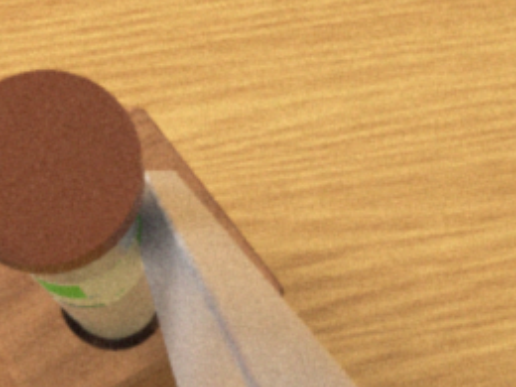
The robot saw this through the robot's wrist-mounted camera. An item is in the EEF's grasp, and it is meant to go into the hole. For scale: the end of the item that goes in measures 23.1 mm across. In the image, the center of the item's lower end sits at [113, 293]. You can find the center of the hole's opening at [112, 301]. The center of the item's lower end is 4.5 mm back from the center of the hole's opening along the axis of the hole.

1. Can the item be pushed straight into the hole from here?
Not yet. Tilt the item's top 6° right and 18° farther from the camera, pivoting on its tip. Then push it straight in.
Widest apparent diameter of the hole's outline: 105 px
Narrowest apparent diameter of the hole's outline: 95 px
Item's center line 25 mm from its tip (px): [104, 276]
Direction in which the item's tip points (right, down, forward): [0.17, 0.24, 0.96]
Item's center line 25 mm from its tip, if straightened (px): [121, 247]
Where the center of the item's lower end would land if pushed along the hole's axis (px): [112, 300]
